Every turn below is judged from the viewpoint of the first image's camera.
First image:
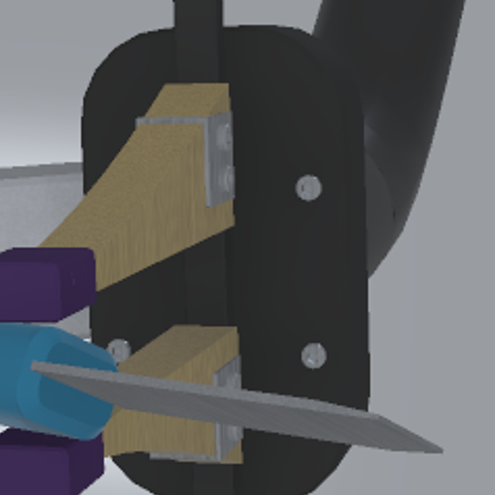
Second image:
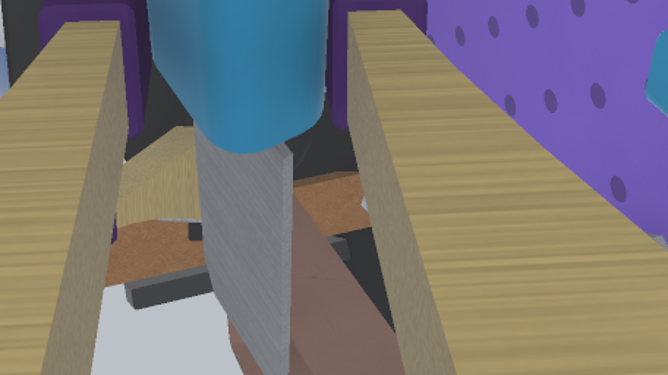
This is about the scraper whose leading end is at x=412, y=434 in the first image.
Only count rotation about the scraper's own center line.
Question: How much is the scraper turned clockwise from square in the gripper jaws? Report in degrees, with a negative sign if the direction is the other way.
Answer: 28
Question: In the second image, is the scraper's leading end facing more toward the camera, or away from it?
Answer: Away
